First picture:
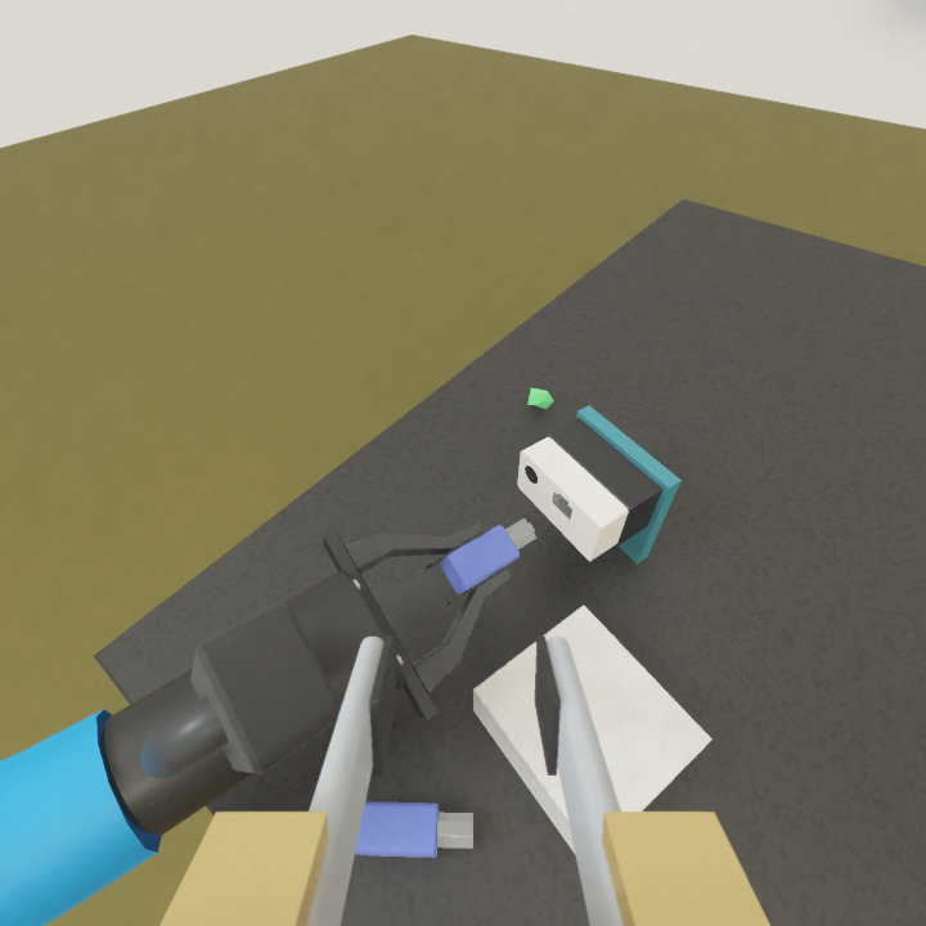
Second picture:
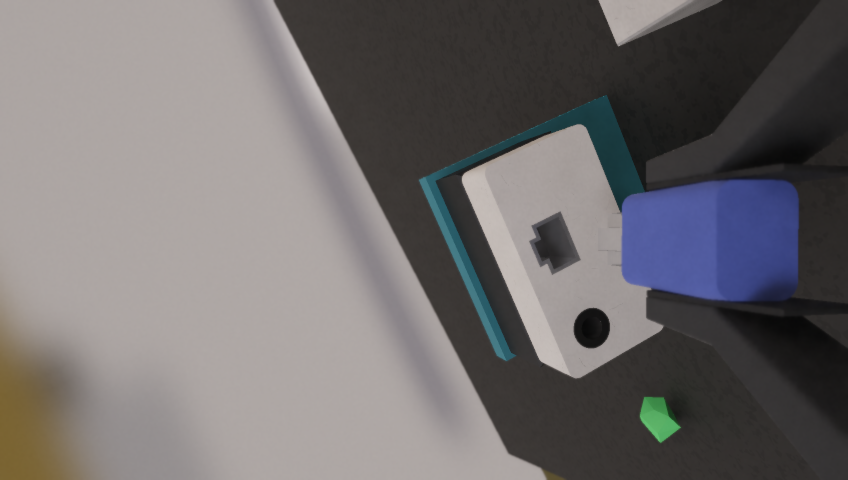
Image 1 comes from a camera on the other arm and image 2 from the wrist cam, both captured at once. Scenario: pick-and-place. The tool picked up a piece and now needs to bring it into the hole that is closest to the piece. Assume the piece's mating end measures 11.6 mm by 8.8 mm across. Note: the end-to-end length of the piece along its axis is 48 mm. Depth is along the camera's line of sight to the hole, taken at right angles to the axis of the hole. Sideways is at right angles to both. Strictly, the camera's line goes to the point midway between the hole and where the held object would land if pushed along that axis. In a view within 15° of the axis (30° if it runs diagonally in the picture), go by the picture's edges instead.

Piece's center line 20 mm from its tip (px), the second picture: (663, 239)
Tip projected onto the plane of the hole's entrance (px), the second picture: (575, 238)
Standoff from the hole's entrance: 2.08 cm
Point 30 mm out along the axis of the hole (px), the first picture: (515, 533)
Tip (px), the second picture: (621, 239)
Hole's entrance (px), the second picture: (556, 243)
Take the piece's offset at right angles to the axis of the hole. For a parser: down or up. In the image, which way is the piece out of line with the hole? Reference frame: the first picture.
down
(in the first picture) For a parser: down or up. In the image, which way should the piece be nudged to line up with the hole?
up
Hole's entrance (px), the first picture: (562, 505)
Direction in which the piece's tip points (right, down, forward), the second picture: [-0.07, -0.01, 1.00]
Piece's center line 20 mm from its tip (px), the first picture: (498, 547)
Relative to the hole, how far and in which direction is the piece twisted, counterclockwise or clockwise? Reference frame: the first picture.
It's twisted 25° clockwise.
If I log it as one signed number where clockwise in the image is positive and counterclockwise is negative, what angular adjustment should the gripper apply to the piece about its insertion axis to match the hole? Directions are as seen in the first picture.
-25°
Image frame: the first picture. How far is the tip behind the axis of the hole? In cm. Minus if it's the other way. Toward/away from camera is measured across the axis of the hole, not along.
0.55
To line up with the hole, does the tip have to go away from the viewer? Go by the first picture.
No
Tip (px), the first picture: (527, 529)
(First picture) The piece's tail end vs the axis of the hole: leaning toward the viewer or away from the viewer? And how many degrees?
10° toward
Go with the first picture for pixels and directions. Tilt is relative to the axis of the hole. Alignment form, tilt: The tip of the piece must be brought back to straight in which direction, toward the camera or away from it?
The tip must be brought back 10° toward the camera.
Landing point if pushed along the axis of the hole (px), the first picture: (559, 510)
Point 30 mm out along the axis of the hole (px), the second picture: (623, 246)
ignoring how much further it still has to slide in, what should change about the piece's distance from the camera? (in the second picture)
make it closer
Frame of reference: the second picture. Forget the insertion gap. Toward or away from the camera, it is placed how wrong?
Too far away from the camera
